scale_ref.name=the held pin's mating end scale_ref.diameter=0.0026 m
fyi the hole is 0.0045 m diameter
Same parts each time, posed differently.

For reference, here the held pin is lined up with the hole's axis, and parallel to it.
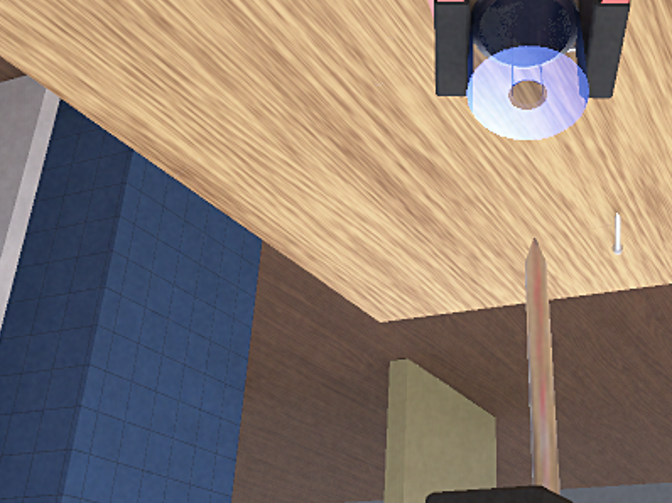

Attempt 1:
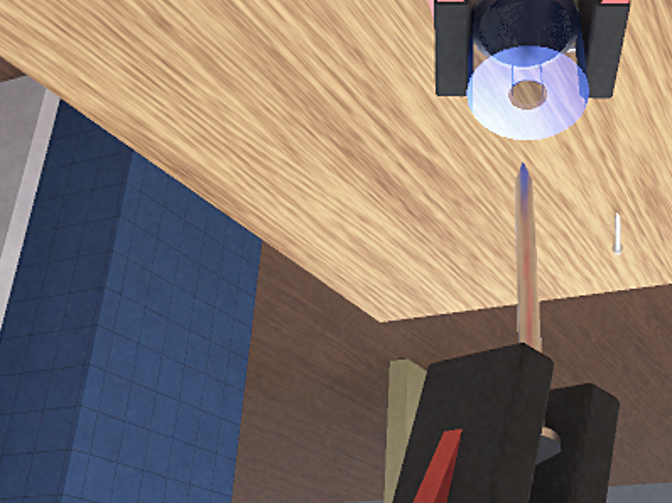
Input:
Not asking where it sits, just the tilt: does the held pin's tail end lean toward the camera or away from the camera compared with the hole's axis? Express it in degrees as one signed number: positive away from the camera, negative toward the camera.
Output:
0
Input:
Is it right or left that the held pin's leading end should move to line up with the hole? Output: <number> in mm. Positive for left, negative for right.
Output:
-1.1
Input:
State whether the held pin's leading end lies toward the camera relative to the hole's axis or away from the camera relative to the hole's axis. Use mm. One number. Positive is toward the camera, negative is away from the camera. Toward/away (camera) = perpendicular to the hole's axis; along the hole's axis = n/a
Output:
-4.3
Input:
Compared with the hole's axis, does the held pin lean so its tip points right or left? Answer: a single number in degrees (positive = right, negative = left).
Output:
0
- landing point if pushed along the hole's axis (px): (521, 117)

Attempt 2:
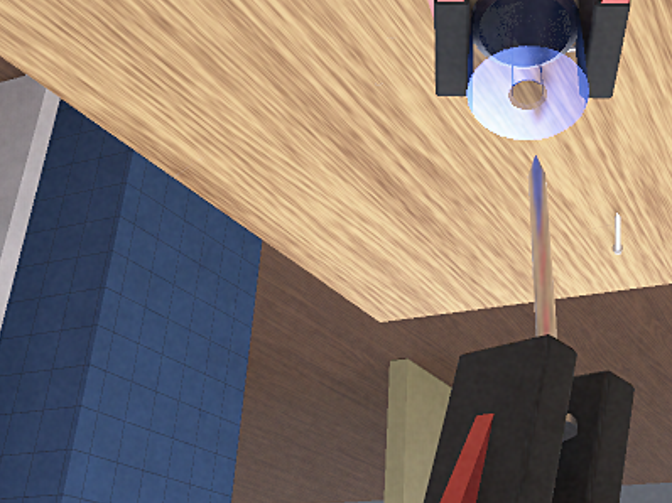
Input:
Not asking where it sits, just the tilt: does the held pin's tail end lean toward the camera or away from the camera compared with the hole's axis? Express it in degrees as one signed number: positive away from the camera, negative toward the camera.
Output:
+3
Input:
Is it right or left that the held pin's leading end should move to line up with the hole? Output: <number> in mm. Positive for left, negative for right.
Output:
+0.7
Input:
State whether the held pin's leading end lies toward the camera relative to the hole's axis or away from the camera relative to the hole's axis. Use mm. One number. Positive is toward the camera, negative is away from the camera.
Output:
-9.0
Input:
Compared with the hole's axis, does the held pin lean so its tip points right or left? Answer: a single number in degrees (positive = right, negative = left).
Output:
0
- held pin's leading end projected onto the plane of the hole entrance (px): (535, 141)

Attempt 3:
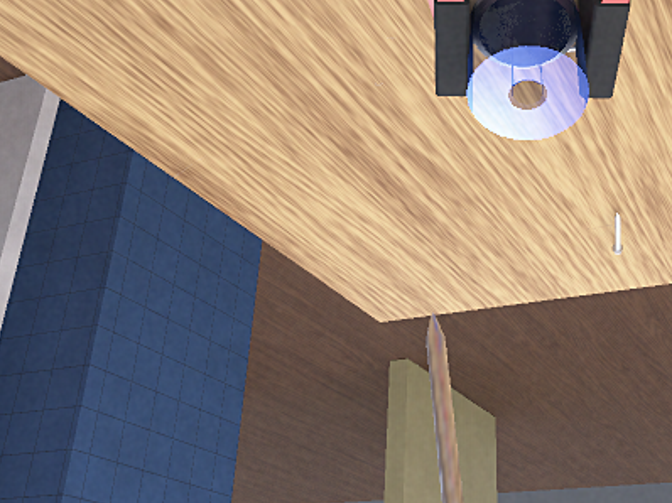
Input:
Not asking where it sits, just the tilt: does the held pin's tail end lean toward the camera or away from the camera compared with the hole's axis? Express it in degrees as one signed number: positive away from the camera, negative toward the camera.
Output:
+8
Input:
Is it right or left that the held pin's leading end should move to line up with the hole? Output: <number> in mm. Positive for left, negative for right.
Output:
-13.1
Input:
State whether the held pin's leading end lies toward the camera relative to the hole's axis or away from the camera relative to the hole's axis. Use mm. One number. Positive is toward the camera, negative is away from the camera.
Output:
-20.0
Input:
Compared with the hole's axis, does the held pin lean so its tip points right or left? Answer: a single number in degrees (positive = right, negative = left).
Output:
-8
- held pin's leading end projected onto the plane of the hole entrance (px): (439, 192)

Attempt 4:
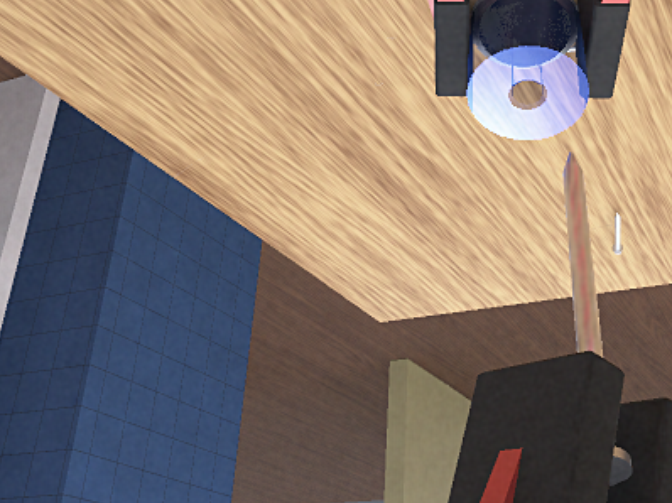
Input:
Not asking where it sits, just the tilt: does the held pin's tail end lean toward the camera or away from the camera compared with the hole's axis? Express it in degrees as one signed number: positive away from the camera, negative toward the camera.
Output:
0
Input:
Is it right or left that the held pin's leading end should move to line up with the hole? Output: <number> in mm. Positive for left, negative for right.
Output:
+5.3
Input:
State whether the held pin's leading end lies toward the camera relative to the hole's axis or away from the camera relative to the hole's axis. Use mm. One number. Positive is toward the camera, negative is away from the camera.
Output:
+3.9
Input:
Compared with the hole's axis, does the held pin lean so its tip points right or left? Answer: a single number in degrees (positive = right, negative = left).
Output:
0
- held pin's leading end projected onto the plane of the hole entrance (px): (563, 71)

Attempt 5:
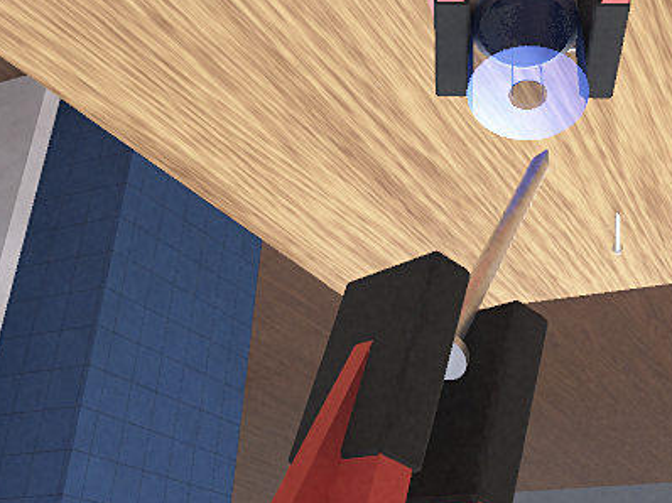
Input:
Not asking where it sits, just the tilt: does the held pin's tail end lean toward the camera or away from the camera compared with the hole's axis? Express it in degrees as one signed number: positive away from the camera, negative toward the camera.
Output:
-14
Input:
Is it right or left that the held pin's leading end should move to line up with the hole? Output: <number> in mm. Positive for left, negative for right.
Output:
+2.3
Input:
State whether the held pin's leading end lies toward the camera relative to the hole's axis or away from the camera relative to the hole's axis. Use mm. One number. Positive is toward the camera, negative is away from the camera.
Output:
-2.6
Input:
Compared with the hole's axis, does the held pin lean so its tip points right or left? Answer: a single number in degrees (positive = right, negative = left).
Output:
+16
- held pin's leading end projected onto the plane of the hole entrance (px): (544, 107)

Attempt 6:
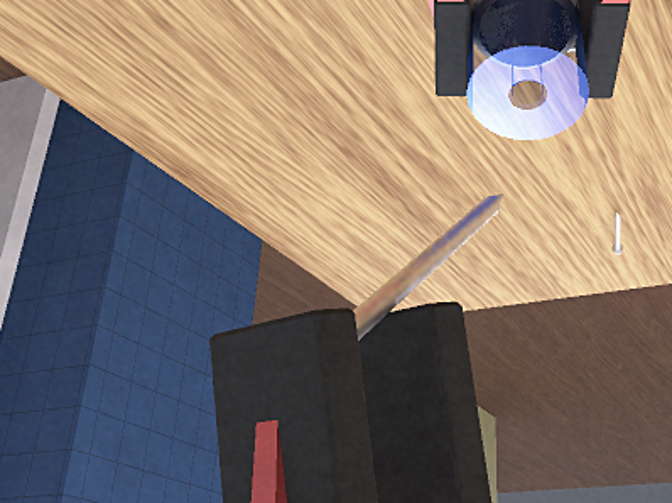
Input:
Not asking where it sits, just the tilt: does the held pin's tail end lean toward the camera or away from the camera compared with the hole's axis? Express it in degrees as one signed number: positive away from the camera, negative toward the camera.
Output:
-24
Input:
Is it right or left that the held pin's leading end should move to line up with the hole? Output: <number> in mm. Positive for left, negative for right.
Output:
-4.0
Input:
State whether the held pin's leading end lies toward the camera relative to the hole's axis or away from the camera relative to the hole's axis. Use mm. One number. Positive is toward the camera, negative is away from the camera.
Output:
-4.2
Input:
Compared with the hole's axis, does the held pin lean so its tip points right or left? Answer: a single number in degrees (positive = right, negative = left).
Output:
+23
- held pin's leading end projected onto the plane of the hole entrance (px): (501, 117)

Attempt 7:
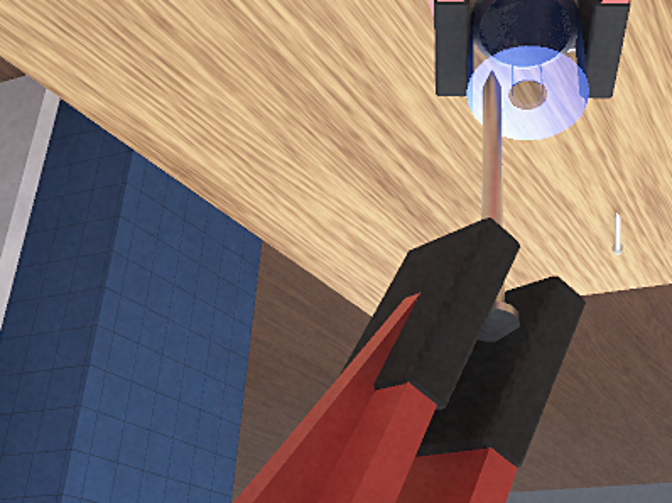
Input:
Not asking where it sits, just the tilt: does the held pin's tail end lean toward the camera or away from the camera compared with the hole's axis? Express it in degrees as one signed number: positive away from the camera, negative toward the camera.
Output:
0
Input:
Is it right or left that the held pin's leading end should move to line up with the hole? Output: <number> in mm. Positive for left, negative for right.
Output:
-5.0
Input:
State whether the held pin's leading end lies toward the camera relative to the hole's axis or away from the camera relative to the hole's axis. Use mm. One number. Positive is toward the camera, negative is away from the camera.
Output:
+5.3
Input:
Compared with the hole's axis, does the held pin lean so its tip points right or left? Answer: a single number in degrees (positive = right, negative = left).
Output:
0
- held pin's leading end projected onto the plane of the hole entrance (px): (491, 66)
